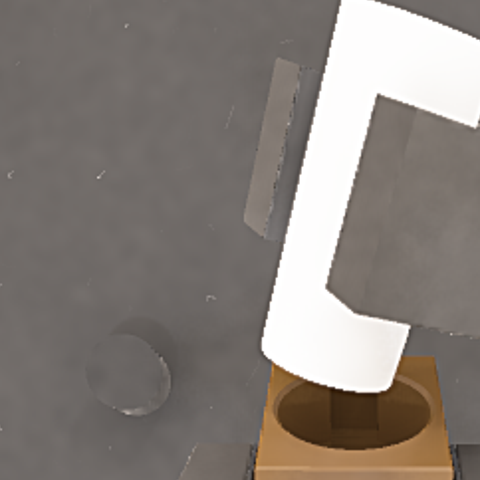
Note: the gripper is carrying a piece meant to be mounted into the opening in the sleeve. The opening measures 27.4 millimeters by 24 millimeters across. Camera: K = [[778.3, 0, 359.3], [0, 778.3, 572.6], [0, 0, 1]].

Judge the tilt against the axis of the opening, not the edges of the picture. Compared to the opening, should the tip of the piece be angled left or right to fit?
Right.

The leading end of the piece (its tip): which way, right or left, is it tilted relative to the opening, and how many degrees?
Left, 17°

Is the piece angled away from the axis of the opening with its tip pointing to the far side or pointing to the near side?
near side

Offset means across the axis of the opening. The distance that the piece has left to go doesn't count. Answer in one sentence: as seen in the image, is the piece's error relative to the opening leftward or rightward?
Its error is leftward.

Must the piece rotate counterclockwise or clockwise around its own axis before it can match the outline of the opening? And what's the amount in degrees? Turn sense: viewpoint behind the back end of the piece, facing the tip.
6° counterclockwise

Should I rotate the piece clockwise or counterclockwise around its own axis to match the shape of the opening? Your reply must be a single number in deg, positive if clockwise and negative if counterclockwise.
-6

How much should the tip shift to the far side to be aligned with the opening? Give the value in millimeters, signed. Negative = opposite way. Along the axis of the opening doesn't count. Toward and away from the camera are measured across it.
-4.8

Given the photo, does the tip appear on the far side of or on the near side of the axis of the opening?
far side

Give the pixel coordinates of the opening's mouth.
(354, 405)

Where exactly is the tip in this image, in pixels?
(327, 362)

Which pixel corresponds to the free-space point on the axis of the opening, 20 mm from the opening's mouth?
(354, 277)

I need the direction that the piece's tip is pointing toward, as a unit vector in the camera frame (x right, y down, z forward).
[-0.29, 0.81, 0.51]

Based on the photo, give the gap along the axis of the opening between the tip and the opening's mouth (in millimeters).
4.8

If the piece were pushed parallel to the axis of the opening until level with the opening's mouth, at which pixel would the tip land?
(327, 390)

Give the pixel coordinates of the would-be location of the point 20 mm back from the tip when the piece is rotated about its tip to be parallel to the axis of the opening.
(324, 230)

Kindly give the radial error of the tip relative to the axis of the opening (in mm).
6.3
